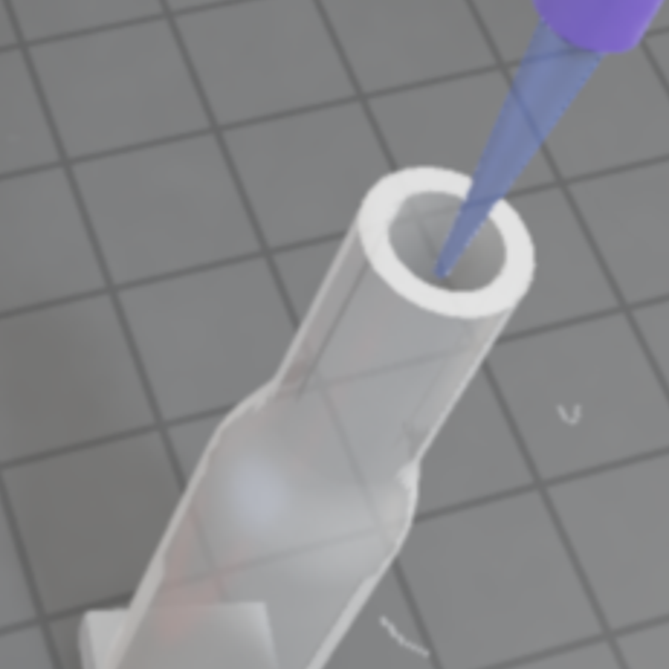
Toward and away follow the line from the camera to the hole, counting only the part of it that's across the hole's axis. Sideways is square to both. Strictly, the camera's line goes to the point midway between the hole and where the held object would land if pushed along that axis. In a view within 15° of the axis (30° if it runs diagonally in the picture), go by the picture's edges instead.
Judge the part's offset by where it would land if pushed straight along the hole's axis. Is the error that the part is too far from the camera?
No

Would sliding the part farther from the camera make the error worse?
No

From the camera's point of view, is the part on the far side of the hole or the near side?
The near side

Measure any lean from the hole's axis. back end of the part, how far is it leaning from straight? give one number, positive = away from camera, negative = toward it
+7°

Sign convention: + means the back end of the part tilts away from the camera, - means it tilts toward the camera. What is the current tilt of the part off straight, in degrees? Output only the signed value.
+7
